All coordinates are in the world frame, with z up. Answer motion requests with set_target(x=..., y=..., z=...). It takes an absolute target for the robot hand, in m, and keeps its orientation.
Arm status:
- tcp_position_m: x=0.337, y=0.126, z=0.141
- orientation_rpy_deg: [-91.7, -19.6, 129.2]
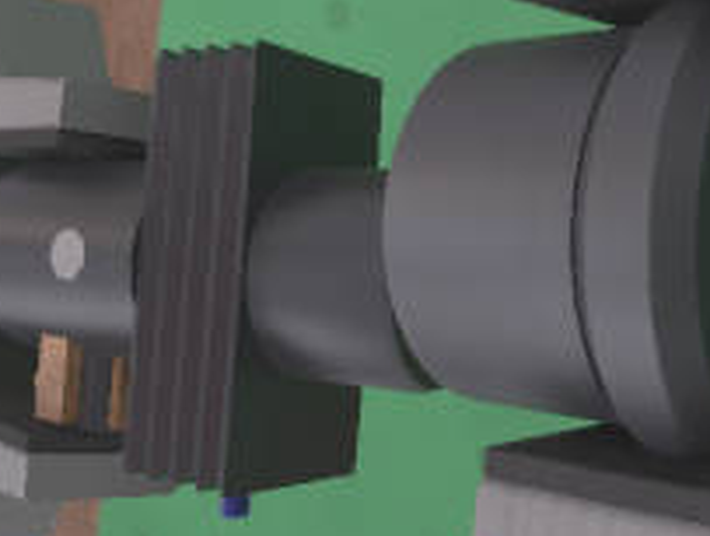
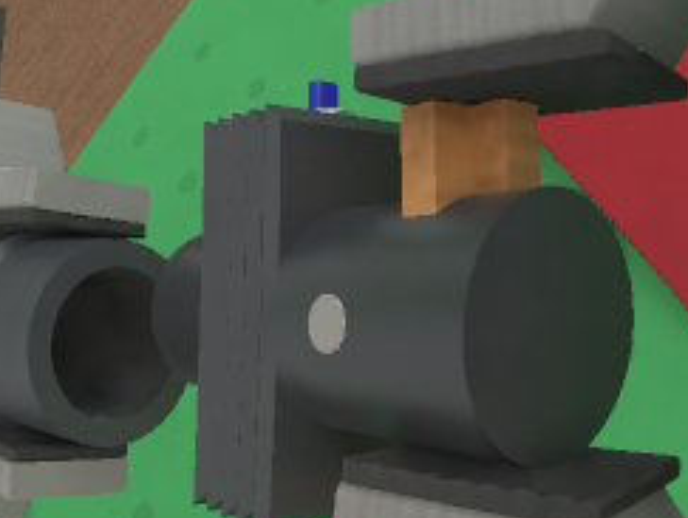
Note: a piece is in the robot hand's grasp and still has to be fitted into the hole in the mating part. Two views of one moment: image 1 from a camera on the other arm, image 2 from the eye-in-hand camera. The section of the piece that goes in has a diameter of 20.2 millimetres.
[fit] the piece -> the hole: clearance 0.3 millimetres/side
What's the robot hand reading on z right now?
0.141 m
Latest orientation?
[-91.7, -19.6, 129.2]
